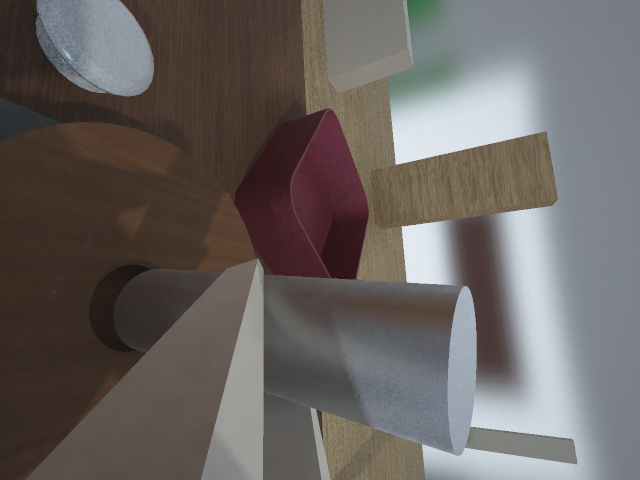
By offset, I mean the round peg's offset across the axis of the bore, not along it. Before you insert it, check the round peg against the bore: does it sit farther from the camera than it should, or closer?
Farther
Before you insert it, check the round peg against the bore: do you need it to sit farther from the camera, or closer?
Closer
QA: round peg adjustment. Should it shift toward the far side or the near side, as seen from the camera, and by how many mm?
Near side, 1.5 mm
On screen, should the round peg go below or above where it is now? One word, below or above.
above
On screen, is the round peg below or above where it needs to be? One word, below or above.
below
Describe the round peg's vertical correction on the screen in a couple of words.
Move it up
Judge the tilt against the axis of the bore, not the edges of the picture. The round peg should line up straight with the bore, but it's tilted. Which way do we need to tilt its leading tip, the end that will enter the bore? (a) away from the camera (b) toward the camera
b
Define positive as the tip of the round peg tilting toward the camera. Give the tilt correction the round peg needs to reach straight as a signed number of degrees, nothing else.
7
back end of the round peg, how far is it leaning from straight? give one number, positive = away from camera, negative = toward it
-7°
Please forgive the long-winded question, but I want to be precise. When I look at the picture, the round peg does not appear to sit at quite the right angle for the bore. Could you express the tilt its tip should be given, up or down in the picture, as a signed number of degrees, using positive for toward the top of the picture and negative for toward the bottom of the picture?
-7°
